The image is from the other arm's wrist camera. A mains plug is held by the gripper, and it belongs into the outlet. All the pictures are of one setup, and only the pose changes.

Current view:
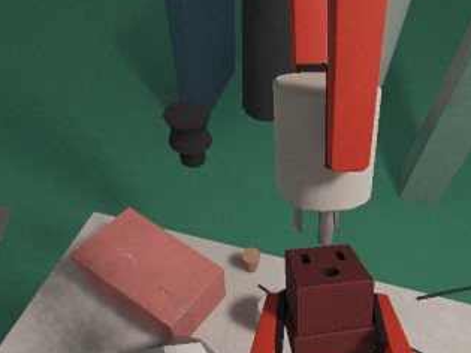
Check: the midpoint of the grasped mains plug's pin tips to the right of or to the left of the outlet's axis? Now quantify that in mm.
left, 2.2 mm
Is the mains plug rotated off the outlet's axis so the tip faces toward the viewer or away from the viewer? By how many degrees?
away, 6.6°
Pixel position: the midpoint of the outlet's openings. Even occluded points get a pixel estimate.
(326, 263)
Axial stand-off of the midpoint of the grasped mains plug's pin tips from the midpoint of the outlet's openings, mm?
11.6 mm

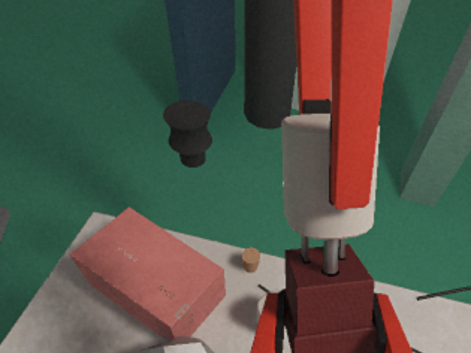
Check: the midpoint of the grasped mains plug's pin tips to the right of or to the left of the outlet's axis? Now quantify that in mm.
0.0 mm
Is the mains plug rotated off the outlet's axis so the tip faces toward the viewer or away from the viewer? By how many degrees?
0.0°
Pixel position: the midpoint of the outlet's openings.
(326, 263)
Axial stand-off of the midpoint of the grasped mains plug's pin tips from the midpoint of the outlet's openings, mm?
0.1 mm

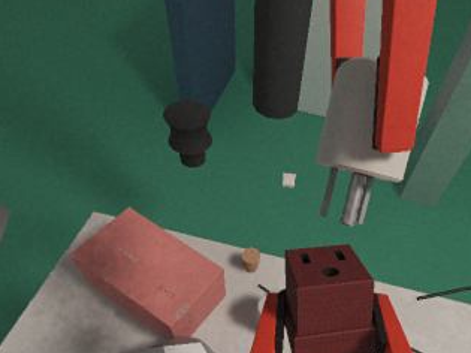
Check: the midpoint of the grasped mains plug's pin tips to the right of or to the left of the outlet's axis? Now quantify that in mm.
right, 5.5 mm
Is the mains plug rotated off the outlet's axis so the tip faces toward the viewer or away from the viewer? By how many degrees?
toward, 15.5°
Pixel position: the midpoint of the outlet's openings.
(326, 263)
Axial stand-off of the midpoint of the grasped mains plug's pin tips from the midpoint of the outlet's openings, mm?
15.0 mm

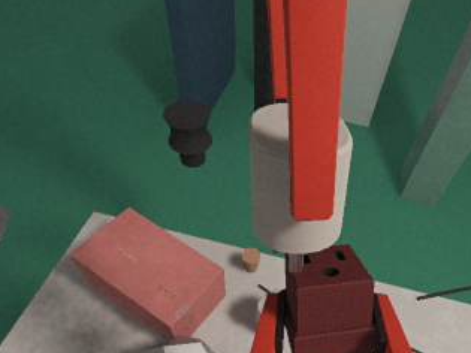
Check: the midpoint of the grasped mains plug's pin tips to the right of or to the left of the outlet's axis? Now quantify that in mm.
left, 11.1 mm
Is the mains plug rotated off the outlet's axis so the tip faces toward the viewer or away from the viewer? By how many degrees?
away, 15.2°
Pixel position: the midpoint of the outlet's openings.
(326, 263)
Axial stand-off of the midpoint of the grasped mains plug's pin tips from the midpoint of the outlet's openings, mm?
2.2 mm

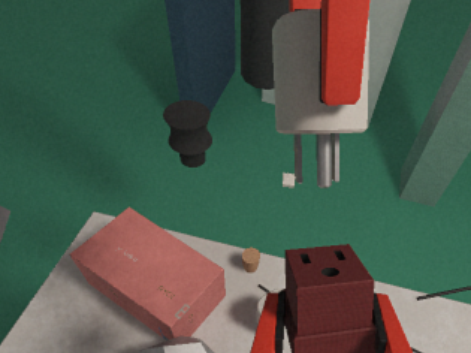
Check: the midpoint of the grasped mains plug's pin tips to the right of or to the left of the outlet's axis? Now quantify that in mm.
left, 2.3 mm
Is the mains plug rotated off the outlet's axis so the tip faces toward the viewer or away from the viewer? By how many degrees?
toward, 7.7°
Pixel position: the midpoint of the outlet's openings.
(326, 263)
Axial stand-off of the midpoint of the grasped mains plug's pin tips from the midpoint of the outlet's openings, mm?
27.1 mm

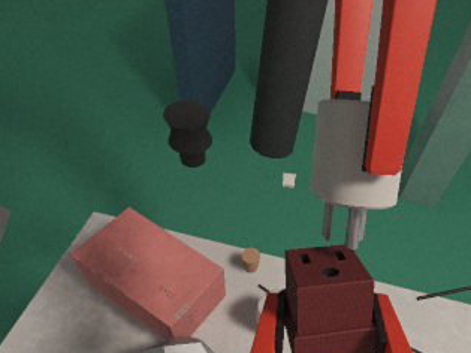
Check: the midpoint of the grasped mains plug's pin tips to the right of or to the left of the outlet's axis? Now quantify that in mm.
right, 6.8 mm
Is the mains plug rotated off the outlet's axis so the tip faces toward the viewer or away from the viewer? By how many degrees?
toward, 7.2°
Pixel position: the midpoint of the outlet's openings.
(326, 263)
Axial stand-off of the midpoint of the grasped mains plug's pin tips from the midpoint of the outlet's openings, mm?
4.4 mm

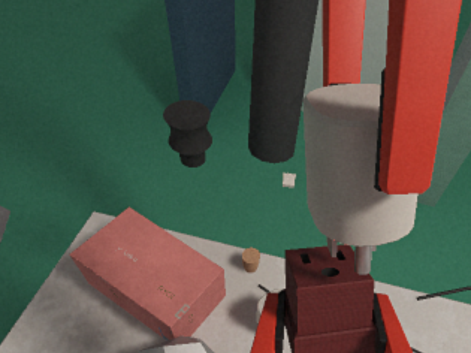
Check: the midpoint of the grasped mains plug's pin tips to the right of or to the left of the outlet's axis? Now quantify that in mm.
right, 9.7 mm
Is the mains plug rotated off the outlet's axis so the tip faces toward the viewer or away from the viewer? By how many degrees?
away, 10.0°
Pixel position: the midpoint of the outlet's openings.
(326, 263)
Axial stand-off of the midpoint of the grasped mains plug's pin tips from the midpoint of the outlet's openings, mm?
8.6 mm
